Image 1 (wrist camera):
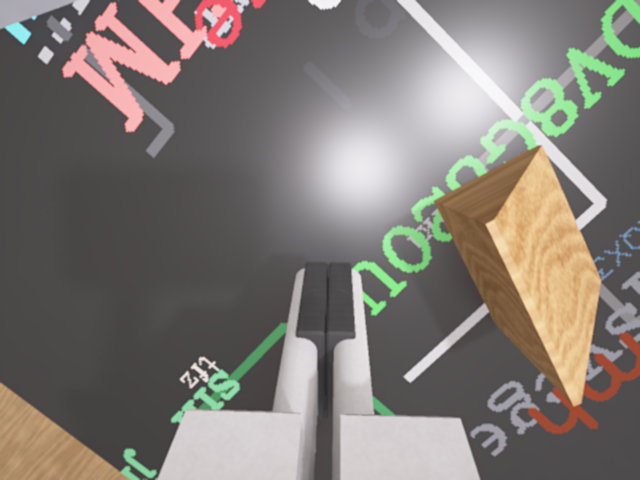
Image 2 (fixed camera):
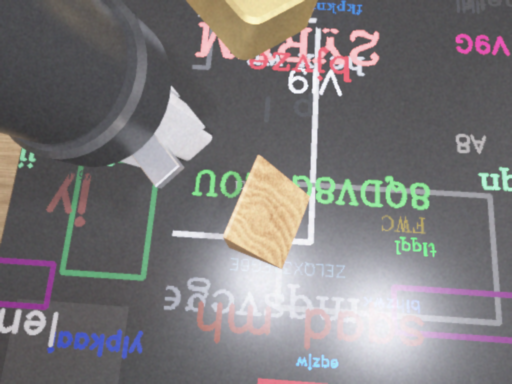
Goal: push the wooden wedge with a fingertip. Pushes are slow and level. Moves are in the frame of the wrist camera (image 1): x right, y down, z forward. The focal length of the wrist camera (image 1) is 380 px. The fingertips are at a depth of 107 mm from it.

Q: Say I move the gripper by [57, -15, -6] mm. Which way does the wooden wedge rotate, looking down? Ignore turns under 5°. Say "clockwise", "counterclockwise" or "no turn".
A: clockwise

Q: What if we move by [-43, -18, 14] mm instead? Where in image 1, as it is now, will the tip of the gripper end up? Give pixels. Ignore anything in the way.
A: [192, 238]
